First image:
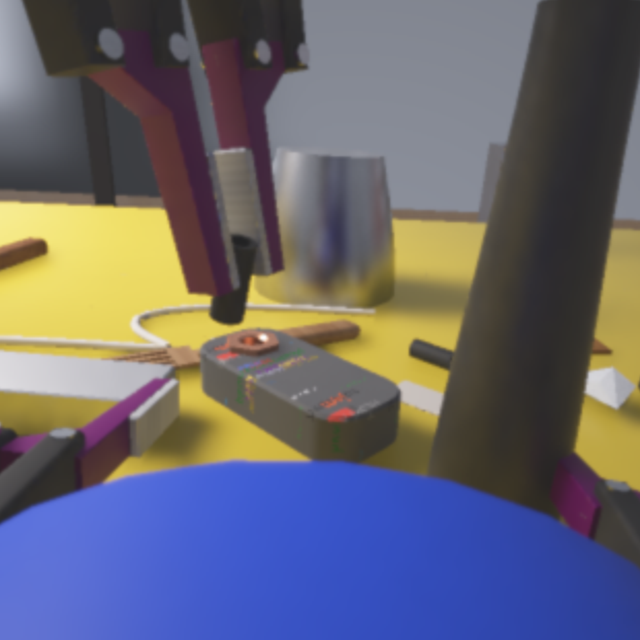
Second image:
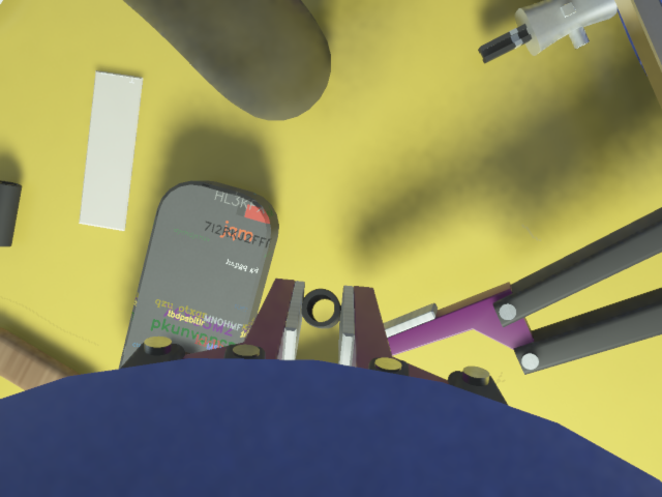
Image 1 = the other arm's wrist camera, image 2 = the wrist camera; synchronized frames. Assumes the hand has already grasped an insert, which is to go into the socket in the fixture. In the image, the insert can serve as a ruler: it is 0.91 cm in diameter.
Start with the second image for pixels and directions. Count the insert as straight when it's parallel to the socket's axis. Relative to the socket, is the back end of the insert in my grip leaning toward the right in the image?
Yes

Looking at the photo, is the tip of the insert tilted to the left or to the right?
To the left.

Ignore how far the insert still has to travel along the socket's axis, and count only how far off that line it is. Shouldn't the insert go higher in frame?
No

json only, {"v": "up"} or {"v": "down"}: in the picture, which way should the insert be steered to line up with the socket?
{"v": "down"}

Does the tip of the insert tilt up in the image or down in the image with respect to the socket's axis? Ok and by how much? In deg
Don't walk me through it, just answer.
14° down

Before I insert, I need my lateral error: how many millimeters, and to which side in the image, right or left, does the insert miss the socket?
51.1 mm, right
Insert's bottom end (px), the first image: (226,316)
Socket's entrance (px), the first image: (252,339)
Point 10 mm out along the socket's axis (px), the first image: (252,314)
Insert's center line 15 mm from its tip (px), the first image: (235,264)
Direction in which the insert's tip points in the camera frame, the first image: [-0.26, 0.81, 0.53]
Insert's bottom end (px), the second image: (324,311)
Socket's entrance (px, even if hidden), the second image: (174,380)
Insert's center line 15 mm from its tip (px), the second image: (321,309)
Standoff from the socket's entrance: 30.6 mm
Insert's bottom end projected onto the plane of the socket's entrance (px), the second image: (333,291)
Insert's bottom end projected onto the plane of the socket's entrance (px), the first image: (229,417)

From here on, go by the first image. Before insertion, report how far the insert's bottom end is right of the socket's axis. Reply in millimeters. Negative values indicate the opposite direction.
-7.7

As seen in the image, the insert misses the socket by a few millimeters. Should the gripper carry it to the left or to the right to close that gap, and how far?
To the right, 7.7 mm

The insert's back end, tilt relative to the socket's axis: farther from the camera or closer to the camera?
Closer

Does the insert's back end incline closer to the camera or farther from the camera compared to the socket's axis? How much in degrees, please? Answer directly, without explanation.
10° closer
